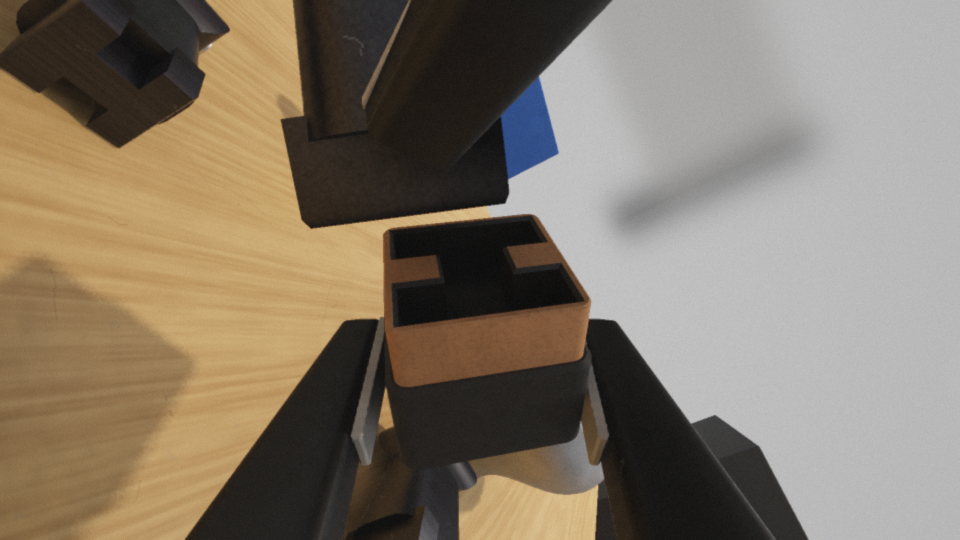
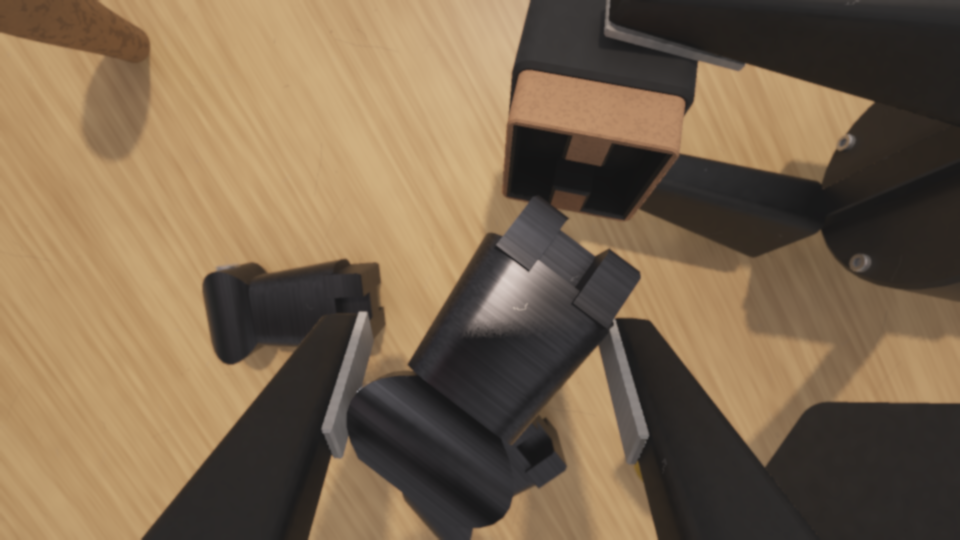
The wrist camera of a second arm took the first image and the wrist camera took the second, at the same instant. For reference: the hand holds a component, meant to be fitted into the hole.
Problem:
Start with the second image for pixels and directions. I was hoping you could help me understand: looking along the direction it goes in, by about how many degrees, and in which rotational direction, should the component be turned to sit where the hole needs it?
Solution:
9° counterclockwise
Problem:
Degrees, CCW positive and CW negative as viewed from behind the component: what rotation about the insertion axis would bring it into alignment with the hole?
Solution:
9°
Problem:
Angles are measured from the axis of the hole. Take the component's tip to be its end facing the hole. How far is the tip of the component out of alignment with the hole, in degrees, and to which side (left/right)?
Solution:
24 degrees, right
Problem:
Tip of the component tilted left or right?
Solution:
Right
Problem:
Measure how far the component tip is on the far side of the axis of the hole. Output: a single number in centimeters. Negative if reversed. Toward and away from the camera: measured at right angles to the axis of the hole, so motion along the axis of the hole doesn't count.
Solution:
+0.87
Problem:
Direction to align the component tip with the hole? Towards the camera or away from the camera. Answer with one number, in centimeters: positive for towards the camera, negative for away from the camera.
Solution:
+0.87
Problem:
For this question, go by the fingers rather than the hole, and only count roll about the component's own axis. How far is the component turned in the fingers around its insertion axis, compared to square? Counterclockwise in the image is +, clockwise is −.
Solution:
-8°
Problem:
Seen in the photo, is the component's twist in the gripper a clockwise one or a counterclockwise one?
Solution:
It's a clockwise twist.
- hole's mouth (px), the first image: x=474, y=261
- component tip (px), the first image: x=420, y=209
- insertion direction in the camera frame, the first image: [0.02, 0.82, 0.57]
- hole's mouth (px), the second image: x=576, y=178
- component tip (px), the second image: x=570, y=247
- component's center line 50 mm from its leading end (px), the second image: x=431, y=439
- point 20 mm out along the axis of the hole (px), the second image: x=560, y=266
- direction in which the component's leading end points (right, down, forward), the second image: [0.59, -0.78, 0.20]
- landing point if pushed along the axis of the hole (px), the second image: x=578, y=199
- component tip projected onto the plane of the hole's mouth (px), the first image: x=427, y=274
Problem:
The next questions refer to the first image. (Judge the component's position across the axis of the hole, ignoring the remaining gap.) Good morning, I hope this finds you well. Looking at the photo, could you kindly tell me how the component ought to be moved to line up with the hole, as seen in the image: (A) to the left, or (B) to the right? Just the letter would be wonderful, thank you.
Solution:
B
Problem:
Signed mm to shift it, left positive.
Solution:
-8.3 mm
